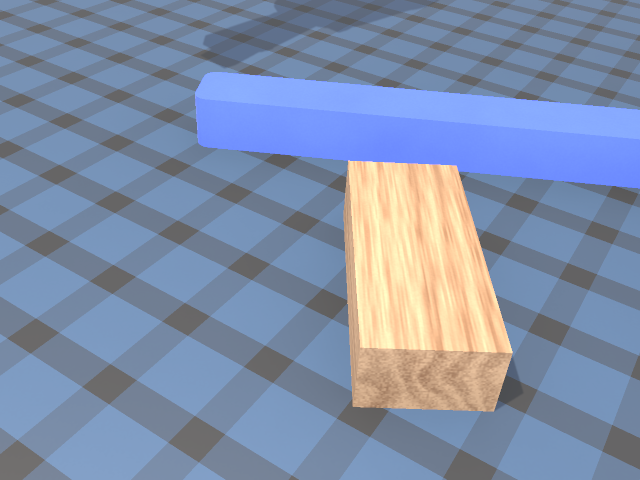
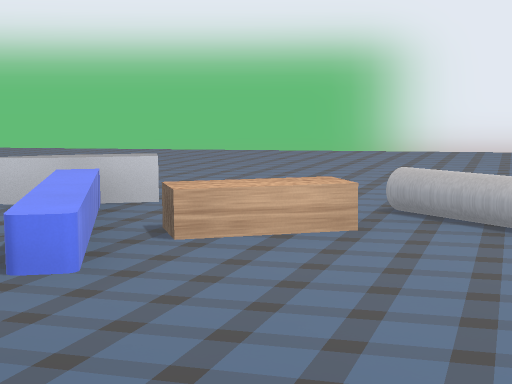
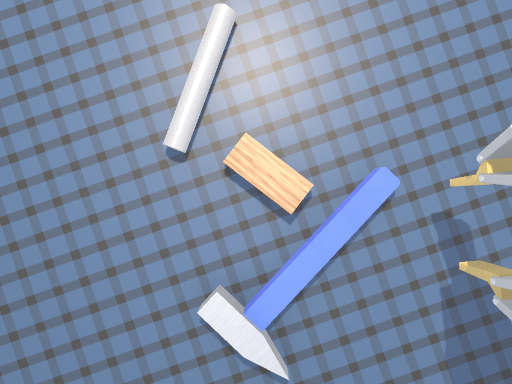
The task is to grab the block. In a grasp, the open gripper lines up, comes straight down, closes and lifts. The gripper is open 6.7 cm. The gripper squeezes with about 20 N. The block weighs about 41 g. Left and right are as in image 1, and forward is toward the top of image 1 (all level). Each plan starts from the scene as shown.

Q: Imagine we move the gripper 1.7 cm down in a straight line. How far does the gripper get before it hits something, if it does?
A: All the way

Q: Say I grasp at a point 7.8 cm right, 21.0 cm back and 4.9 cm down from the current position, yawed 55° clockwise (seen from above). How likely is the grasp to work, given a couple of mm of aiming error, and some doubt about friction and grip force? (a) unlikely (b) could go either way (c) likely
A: b

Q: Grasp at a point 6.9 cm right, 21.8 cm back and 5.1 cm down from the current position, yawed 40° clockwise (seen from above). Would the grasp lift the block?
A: No.

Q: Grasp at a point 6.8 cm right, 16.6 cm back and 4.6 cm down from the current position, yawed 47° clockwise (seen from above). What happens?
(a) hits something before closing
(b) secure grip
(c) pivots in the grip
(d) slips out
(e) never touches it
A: b

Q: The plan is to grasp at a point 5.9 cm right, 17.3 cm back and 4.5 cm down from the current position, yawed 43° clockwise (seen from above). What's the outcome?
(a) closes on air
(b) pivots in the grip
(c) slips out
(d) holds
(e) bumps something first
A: d

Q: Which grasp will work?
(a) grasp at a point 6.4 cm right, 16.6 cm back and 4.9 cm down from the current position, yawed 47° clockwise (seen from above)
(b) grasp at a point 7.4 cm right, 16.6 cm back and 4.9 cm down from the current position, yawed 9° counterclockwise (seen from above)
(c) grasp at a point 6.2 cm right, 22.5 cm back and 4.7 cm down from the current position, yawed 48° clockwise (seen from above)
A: (a)
